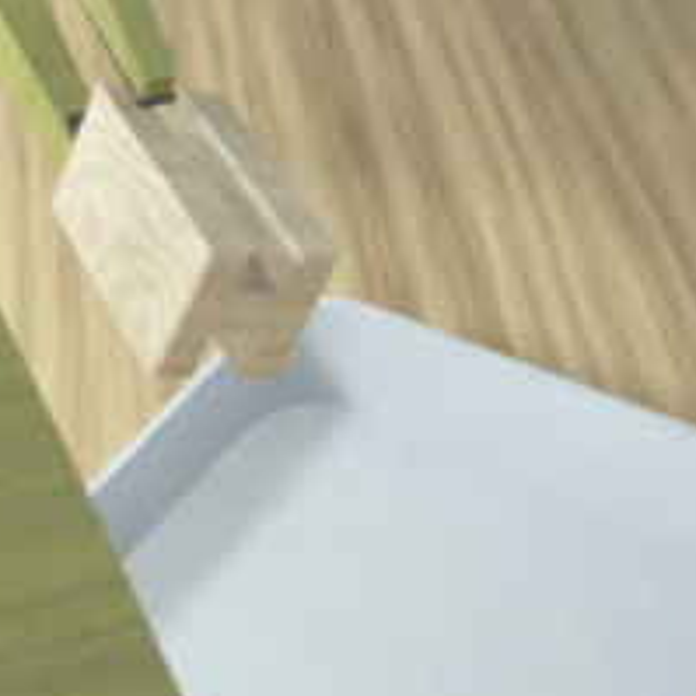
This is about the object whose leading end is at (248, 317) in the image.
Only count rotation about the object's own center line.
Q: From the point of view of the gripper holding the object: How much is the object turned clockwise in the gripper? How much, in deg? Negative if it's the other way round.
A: -18.2
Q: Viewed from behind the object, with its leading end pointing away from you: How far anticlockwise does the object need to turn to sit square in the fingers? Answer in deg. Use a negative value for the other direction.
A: -18.2
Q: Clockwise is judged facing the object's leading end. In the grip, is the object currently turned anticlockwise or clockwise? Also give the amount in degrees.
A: Clockwise, 18.2 degrees
